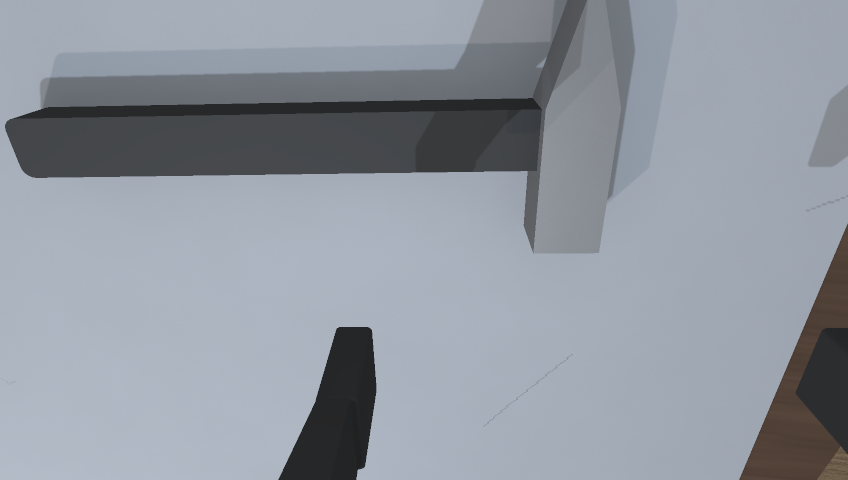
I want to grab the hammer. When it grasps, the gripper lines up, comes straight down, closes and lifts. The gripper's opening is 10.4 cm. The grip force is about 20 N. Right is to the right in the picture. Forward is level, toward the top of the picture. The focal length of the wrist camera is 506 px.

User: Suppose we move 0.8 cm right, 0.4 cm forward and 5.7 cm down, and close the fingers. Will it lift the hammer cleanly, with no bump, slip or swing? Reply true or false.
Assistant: true

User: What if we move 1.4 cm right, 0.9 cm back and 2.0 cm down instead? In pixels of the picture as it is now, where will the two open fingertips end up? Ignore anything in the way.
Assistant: (431, 337) and (800, 338)
